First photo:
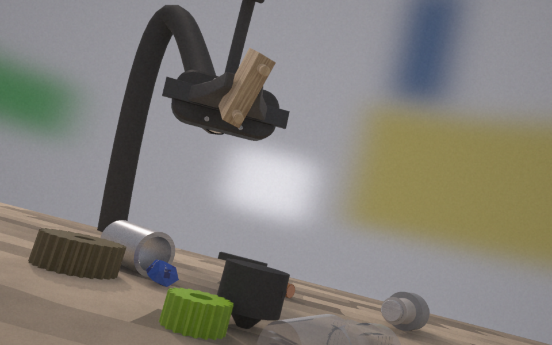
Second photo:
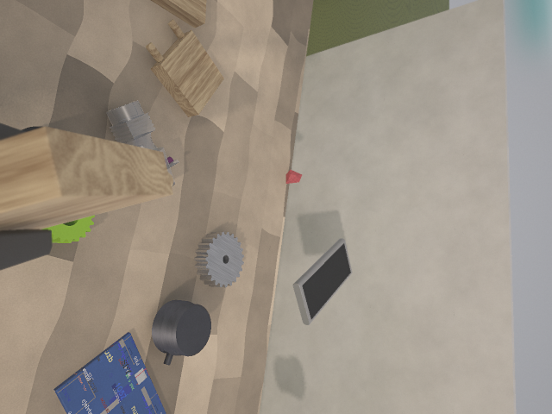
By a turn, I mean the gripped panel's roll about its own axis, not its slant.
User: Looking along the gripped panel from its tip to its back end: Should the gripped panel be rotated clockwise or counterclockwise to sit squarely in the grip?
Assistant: Counterclockwise

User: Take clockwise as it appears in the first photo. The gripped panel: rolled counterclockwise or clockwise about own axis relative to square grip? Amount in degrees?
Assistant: Clockwise, 13 deg
